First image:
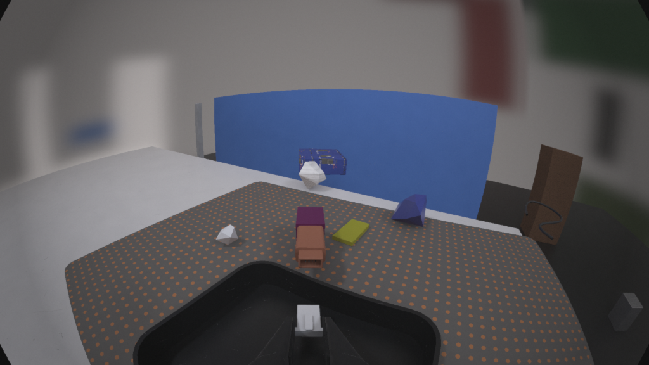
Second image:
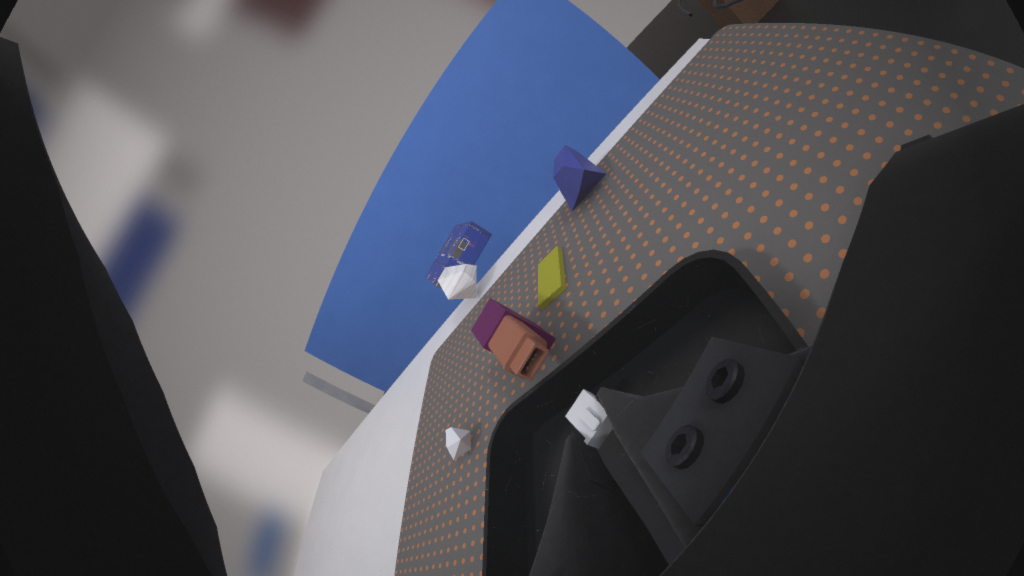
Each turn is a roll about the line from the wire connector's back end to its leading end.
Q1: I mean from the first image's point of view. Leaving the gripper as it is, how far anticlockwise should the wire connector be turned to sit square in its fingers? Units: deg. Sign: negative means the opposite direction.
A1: 1.4

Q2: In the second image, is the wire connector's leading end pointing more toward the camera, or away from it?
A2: Away
